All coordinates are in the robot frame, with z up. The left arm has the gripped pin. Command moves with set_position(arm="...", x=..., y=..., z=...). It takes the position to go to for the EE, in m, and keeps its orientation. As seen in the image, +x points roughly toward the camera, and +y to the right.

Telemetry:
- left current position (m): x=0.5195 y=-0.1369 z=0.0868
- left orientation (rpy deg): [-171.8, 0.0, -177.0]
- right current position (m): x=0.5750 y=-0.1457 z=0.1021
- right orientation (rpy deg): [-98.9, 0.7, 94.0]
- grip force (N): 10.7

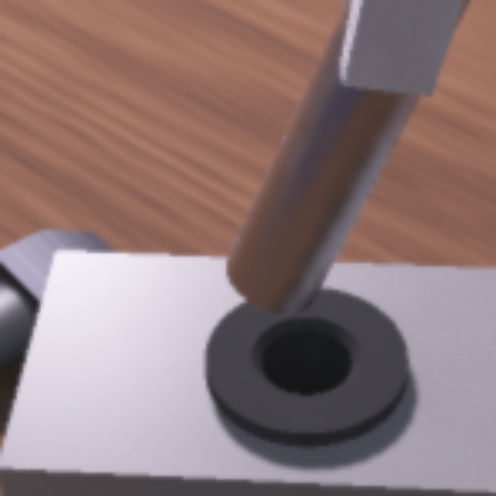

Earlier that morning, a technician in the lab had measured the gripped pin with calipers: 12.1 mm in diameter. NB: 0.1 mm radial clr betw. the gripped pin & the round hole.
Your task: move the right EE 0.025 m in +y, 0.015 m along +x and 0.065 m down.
set_position(arm="right", x=0.5900, y=-0.1207, z=0.0371)
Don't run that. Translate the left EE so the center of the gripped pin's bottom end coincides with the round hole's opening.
set_position(arm="left", x=0.5167, y=-0.1324, z=0.0706)
